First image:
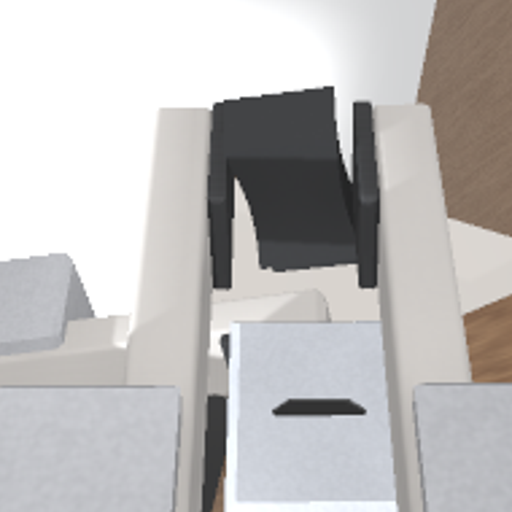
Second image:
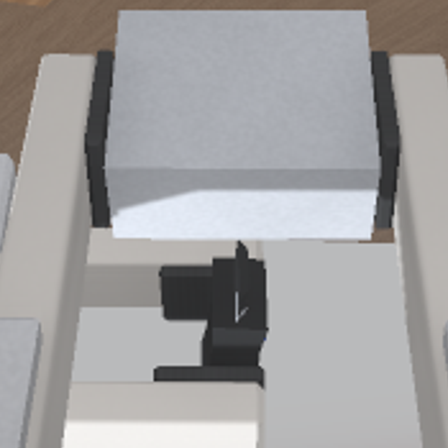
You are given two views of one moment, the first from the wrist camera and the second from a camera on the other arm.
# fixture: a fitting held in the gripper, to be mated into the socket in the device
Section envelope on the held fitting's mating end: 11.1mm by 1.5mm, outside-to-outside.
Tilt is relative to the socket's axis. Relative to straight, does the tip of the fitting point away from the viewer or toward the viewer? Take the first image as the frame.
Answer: away

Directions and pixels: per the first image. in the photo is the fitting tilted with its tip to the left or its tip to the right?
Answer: right
